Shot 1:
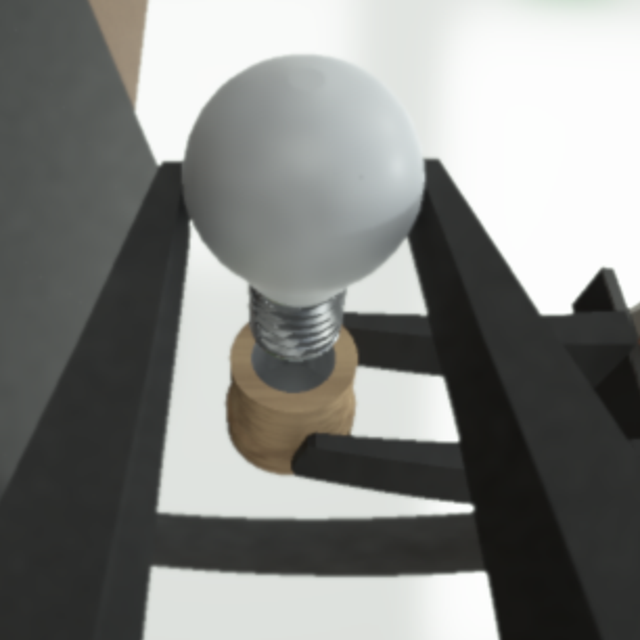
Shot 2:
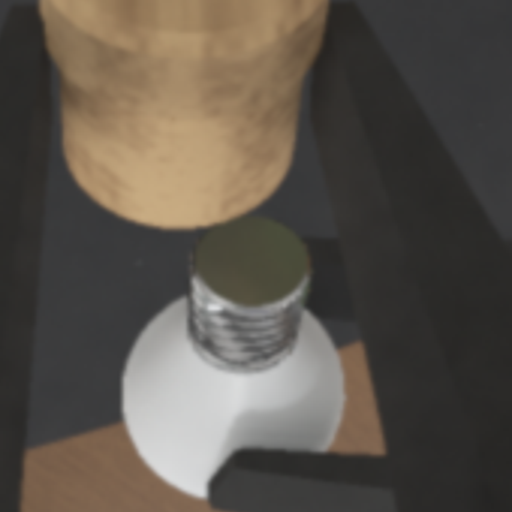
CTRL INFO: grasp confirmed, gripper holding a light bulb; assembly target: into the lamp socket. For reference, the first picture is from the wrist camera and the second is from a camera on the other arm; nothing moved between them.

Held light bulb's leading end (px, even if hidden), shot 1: [295, 324]
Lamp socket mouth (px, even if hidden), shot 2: [178, 135]

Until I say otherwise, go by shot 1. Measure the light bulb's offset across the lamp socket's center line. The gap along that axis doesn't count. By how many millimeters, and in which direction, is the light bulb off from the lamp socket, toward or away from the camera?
10.8 mm toward the camera

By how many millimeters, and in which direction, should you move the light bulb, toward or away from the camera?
10.8 mm away from the camera
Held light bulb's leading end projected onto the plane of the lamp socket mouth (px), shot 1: [290, 400]
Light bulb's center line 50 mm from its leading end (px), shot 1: [305, 112]
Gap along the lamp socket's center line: 27.4 mm
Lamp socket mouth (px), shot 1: [293, 357]
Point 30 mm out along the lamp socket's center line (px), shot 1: [298, 269]

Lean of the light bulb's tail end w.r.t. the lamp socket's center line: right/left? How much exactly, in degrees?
0°
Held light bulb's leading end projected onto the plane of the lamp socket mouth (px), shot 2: [268, 128]
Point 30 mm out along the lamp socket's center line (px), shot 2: [172, 277]
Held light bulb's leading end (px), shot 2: [251, 260]
